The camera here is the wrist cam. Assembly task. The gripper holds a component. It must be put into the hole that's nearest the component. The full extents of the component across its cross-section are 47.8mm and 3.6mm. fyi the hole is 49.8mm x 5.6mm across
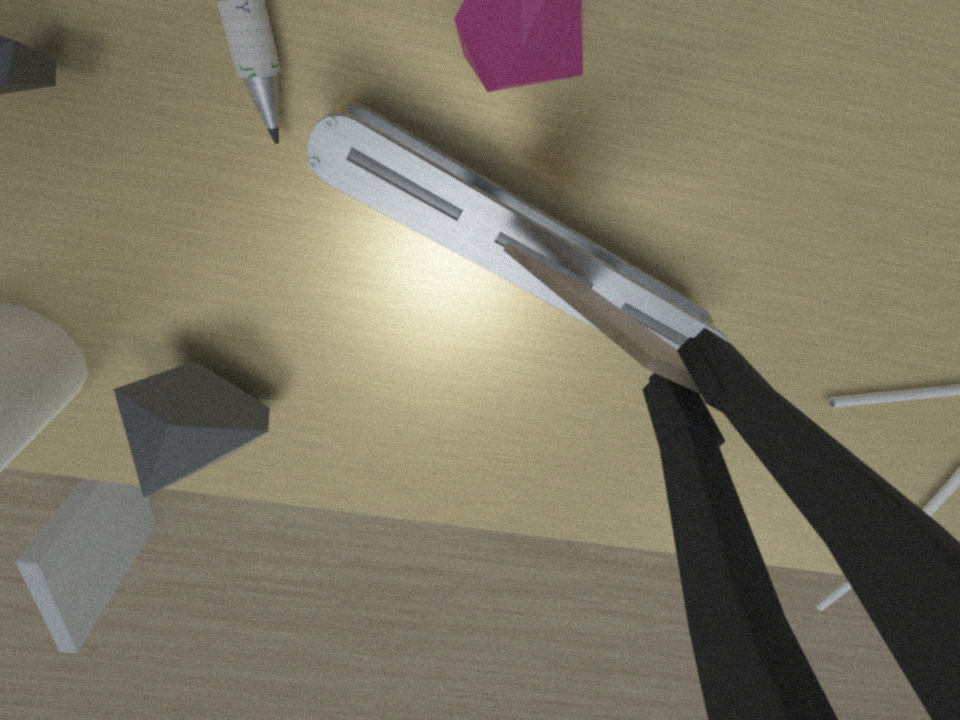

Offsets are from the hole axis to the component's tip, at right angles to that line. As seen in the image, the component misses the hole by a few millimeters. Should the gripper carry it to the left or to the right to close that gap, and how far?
To the left, 1 mm
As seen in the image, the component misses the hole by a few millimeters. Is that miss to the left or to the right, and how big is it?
To the right, 1 mm
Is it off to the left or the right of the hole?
right
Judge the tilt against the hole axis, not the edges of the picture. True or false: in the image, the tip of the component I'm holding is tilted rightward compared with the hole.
False
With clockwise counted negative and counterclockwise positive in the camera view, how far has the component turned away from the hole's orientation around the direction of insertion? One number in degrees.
-1.9°
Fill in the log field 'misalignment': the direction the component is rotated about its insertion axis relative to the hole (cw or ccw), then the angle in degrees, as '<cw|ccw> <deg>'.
cw 1.9
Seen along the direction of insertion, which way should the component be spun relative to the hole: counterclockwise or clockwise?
It should be spun counterclockwise.
